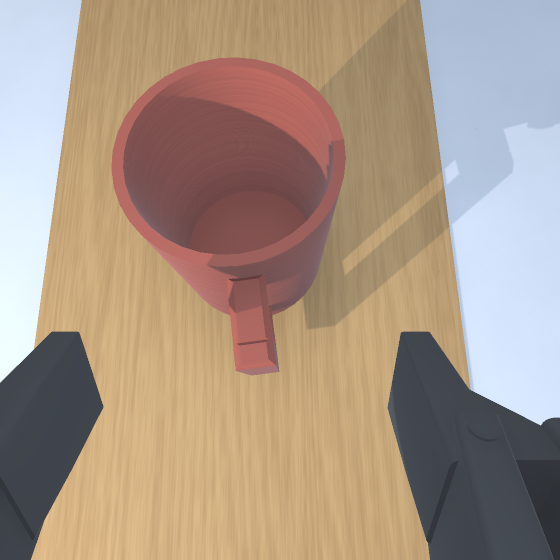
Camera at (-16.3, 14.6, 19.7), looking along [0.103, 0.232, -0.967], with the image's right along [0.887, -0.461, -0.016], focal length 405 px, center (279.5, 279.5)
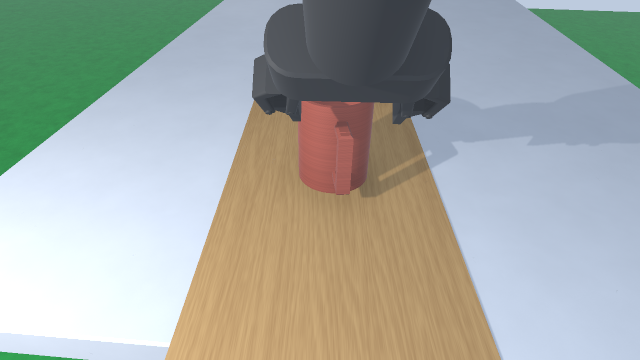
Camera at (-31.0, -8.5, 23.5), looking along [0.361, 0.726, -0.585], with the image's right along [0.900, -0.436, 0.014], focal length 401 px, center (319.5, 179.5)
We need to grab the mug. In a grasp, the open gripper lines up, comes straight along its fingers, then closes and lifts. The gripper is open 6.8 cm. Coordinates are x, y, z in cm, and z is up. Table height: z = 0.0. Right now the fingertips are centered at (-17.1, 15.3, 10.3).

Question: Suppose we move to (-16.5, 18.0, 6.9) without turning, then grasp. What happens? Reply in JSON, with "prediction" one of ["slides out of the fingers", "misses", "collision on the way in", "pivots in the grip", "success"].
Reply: {"prediction": "success"}

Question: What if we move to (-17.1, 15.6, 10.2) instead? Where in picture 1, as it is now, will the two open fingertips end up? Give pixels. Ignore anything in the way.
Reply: (89, 359) and (384, 360)

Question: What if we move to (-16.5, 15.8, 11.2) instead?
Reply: (90, 333) and (415, 333)

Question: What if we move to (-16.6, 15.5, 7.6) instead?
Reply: (149, 362) and (380, 362)
